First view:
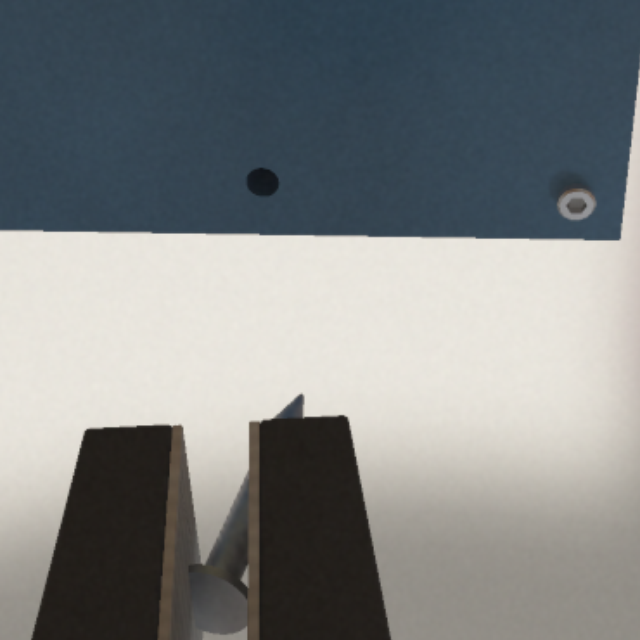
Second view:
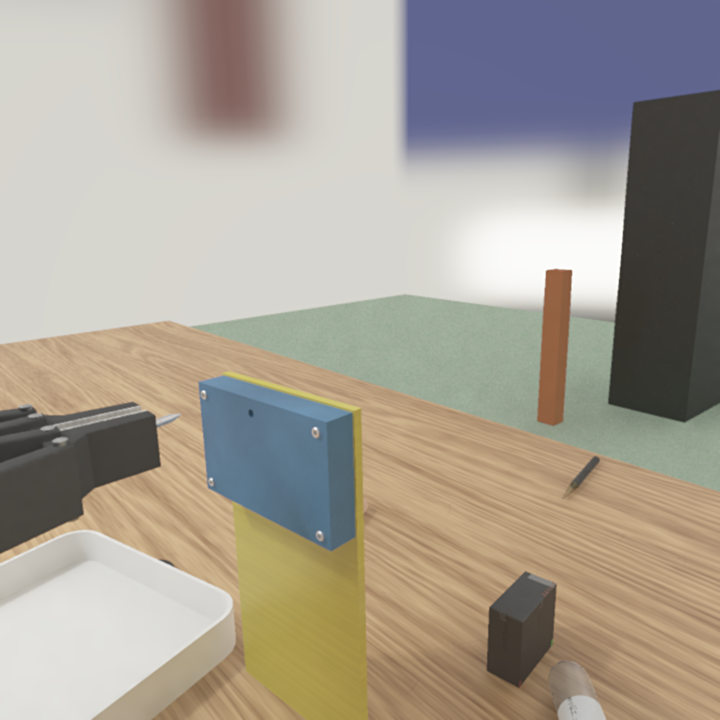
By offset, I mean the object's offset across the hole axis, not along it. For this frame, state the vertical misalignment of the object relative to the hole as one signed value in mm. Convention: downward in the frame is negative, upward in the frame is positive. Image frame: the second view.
+8.6 mm

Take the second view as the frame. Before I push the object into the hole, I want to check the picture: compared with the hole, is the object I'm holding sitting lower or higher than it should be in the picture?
higher

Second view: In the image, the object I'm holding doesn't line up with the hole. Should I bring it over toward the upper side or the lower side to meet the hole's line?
lower

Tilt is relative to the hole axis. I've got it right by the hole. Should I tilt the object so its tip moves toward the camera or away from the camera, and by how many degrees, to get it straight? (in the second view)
Tip toward the camera, 10°

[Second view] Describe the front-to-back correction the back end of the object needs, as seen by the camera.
Leaning away from the camera

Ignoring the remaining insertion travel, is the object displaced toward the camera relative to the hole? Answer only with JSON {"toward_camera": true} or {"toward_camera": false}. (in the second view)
{"toward_camera": false}

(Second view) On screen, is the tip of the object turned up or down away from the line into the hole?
up

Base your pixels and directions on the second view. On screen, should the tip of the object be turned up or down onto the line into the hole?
down

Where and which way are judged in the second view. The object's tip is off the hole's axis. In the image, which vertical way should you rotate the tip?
Down
